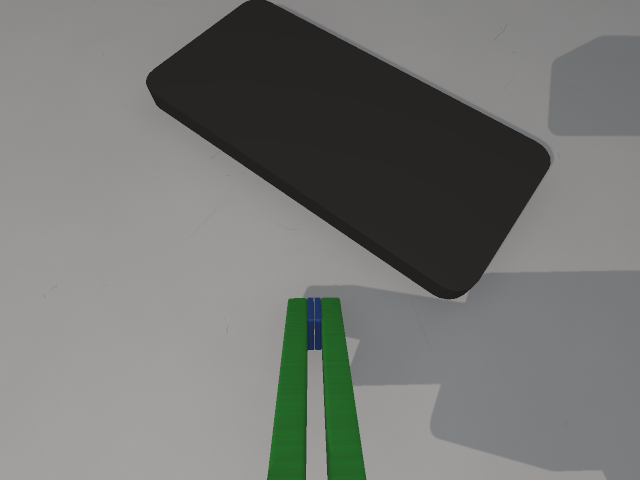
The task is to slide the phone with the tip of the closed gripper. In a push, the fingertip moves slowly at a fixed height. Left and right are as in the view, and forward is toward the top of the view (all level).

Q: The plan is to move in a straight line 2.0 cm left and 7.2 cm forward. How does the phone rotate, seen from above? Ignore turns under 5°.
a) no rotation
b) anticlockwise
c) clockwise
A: c

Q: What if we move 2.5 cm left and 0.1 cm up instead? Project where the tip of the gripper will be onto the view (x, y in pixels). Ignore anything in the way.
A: (240, 310)
